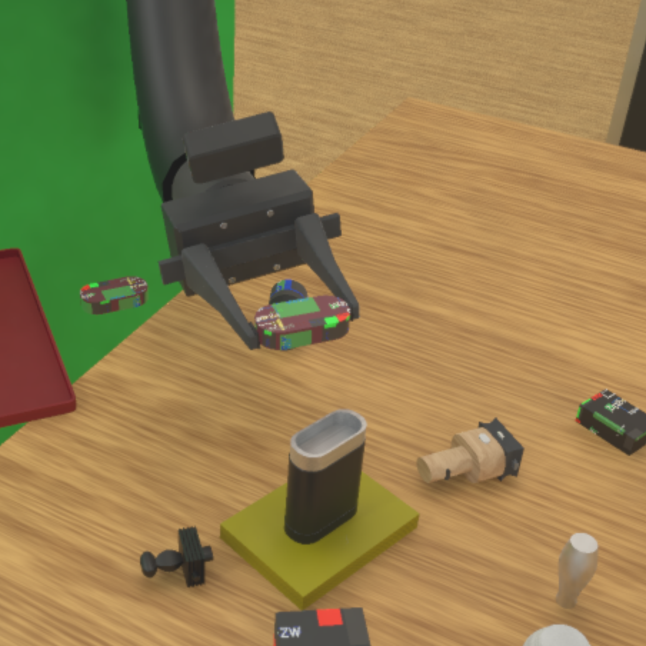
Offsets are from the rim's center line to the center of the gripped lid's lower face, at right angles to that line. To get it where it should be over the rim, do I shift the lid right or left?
right
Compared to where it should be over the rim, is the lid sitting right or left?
left
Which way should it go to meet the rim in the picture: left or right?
Right
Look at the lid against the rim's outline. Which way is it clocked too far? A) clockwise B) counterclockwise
A
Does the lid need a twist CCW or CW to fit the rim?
It needs a 25° twist CCW.
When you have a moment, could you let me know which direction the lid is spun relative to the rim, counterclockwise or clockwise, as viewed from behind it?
Clockwise
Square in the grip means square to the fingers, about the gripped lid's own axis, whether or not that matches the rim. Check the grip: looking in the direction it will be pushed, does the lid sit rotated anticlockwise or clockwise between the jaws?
It sits rotated clockwise between the jaws.
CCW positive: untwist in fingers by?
+2°
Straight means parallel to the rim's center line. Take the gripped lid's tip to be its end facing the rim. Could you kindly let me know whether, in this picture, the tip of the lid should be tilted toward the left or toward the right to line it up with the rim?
The tip should be tilted toward the left.
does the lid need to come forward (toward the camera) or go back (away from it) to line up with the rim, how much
forward, 38 mm
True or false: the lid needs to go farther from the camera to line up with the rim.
False
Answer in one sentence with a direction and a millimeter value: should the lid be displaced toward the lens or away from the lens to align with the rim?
It should be displaced 38 mm toward the lens.
